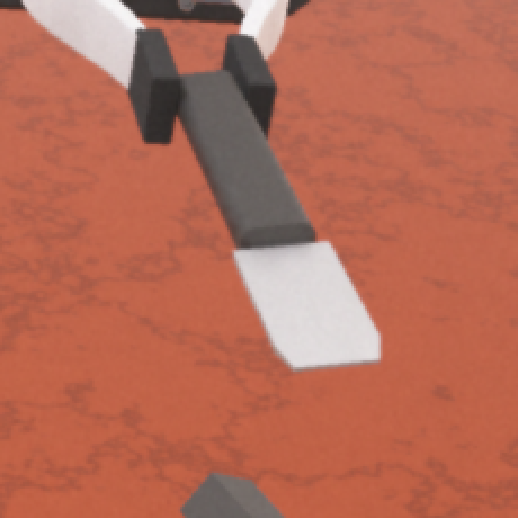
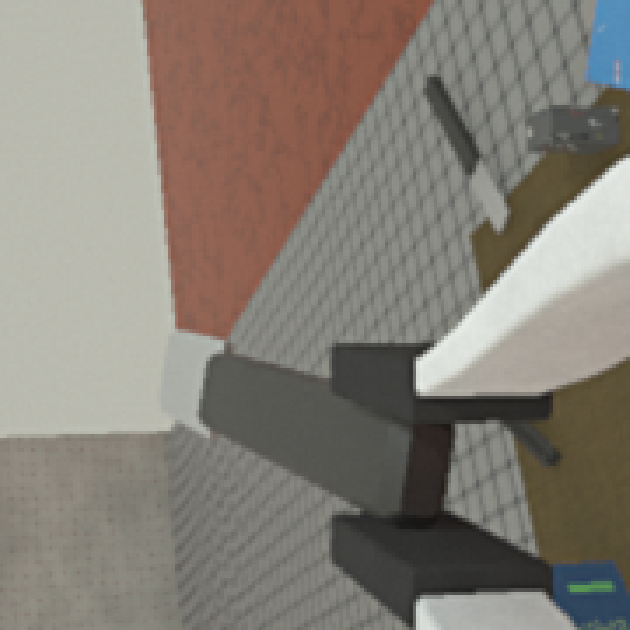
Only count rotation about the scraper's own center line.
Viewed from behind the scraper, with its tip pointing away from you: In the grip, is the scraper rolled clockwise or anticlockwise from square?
clockwise
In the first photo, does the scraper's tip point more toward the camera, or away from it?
toward
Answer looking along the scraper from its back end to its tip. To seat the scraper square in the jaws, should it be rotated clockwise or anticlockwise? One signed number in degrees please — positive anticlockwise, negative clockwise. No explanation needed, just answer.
10
